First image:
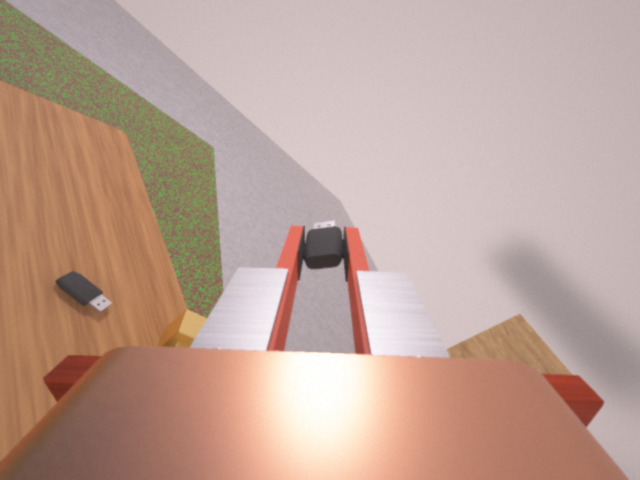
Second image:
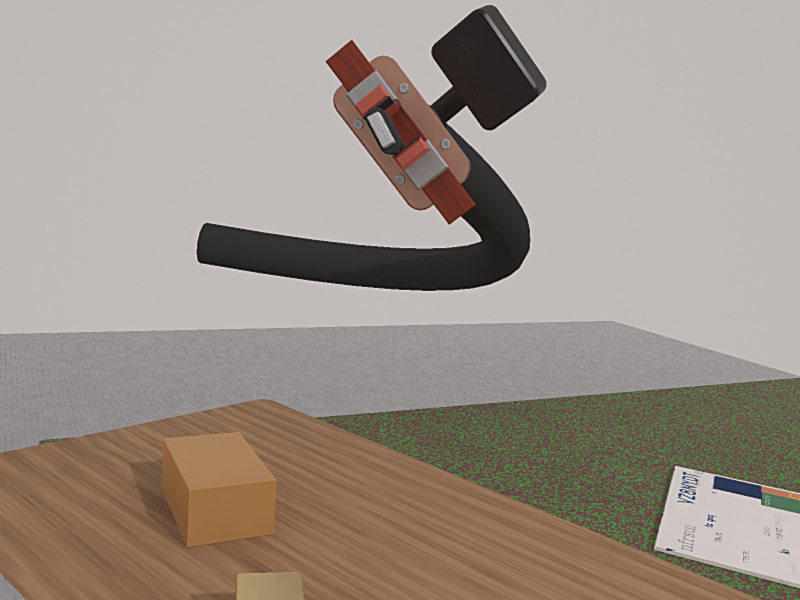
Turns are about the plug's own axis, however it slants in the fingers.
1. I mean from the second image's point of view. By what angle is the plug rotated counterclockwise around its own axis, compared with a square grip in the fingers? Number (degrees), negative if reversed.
-10
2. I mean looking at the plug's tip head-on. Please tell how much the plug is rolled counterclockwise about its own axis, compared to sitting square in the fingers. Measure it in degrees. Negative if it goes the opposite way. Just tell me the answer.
-10
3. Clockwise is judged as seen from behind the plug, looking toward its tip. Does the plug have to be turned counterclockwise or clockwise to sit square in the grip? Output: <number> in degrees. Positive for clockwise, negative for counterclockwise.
10
